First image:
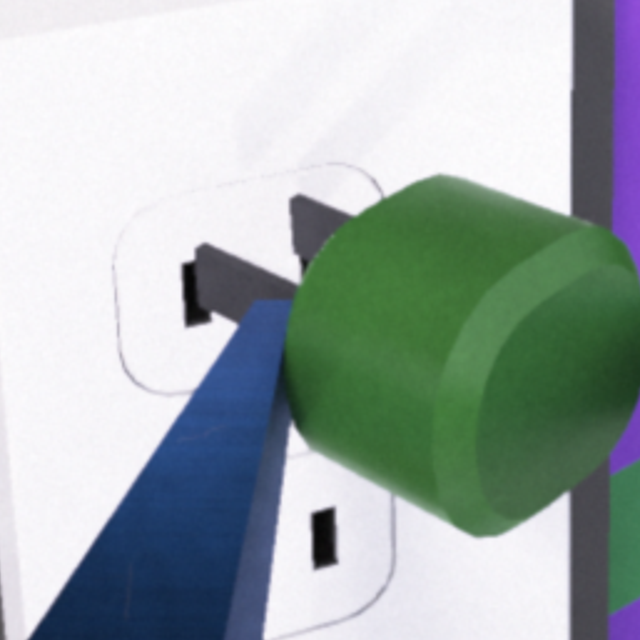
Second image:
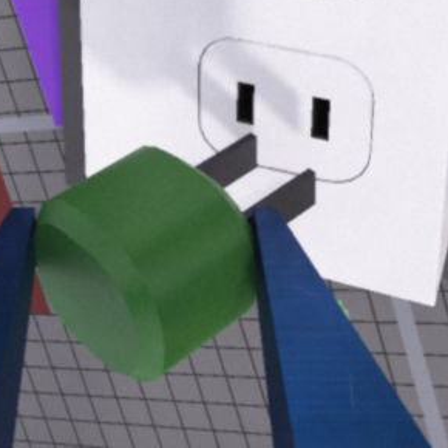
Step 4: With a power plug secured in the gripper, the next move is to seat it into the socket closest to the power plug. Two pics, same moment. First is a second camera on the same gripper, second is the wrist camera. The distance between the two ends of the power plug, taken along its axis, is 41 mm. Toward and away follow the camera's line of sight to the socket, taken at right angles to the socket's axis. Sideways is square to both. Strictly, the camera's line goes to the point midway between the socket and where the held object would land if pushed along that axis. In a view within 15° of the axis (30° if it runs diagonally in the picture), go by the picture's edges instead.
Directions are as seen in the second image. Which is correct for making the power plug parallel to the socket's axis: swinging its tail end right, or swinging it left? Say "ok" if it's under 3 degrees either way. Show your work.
Leading end at (284, 166)
30 mm back along its center line: (144, 257)
If it were straight, that would be at (226, 285)
The difference has a component of 87.4 px left
At about 7.16 px/mm, that's 87.4 / 7.16 = 12.2 mm
Its tail end leans asin(12.2 / 30) = 24° that way, so its leading end points right
Answer: Right
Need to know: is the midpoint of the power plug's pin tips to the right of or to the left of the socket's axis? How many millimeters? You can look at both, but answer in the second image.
Right, 4.2 mm
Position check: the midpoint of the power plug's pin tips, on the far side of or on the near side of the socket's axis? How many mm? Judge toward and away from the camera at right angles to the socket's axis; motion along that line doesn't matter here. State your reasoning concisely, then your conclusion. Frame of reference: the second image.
The second image: leading end at (284, 166), socket at (282, 111)
The first image: leading end at (247, 246), socket at (255, 280)
Let g be the gap along the axis, d the offset away from the second image's camera, and s the offset to the right in the second image
s ≈ 4.2 mm
In the second image it looks 7.7 mm out along the axis: 0.57 g + 0.82 d - 0.02 s = 7.7
In the first image it looks -3.3 mm out along the axis: 0.57 g - 0.63 d - 0.53 s = -3.3
Solving: g = 4.9 mm, d = 6.1 mm
Answer: Far side, 6.1 mm
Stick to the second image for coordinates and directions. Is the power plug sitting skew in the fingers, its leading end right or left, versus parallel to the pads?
Right
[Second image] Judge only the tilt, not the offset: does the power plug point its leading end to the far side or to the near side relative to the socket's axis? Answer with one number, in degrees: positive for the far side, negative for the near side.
-14
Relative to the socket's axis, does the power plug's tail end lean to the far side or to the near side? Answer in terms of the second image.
Far side
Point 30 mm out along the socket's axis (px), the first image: (340, 454)
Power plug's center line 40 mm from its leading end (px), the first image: (554, 384)
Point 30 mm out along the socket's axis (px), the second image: (225, 219)
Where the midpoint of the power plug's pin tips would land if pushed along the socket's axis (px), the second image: (291, 150)
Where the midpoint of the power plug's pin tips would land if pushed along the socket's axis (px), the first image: (235, 223)
